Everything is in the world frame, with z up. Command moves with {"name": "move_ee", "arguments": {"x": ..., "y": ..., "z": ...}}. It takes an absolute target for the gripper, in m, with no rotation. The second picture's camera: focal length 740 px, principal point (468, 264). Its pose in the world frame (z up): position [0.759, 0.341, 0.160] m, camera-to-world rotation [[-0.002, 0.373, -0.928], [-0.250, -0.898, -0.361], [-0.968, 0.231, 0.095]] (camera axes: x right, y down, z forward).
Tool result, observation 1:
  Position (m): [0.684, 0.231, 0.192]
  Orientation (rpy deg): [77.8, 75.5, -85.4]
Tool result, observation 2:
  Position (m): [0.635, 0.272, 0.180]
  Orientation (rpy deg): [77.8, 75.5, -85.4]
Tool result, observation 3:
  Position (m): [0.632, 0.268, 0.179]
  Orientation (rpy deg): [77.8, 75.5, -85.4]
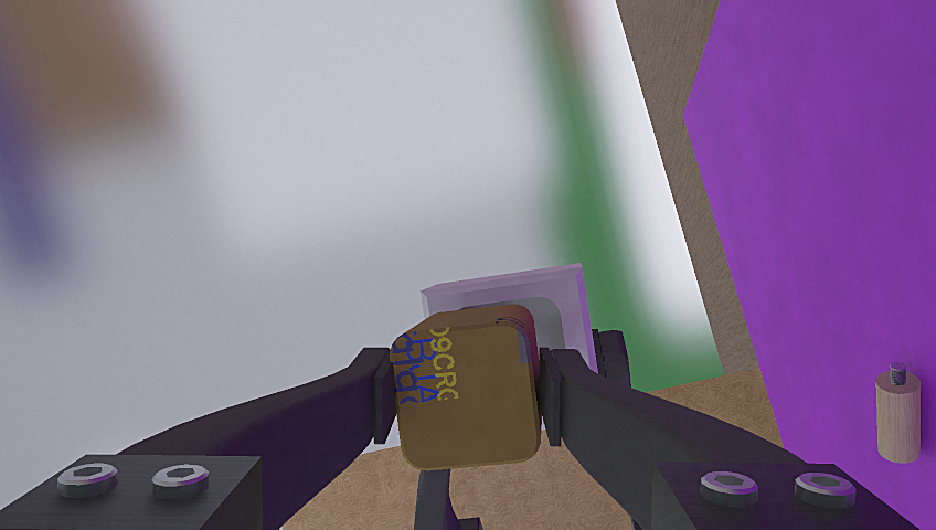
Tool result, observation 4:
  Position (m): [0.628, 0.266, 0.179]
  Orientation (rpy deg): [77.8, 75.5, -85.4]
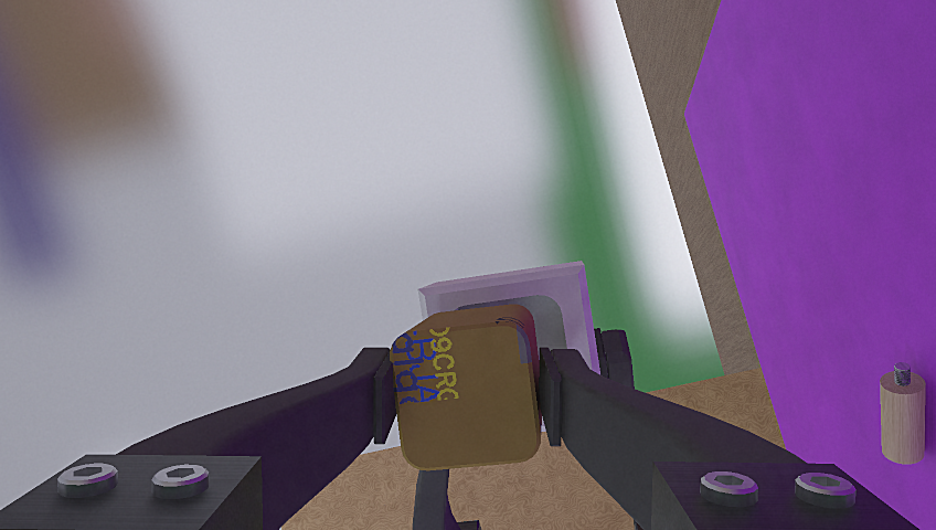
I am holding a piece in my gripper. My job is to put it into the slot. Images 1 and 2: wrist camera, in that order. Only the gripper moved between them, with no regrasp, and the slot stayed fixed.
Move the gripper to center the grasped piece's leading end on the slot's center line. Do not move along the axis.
{"name": "move_ee", "arguments": {"x": 0.628, "y": 0.266, "z": 0.173}}

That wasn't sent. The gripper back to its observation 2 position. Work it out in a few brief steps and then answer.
Now at [0.628, 0.266, 0.179]
Move by [0.007, 0.006, 0.001]
x: 0.628 + 0.007 = 0.635
y: 0.266 + 0.006 = 0.272
z: 0.179 + 0.001 = 0.180
Final answer: {"name": "move_ee", "arguments": {"x": 0.635, "y": 0.272, "z": 0.180}}
